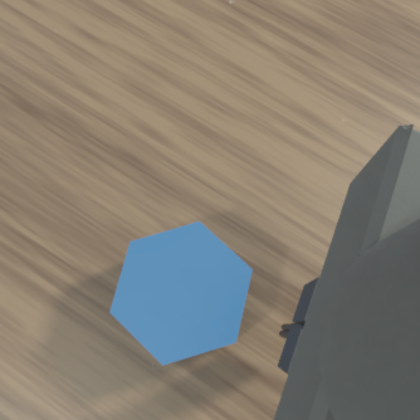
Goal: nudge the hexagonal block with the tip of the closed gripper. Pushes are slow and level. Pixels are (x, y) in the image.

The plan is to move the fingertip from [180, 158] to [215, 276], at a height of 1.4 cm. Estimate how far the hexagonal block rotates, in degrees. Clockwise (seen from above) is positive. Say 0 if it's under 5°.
27
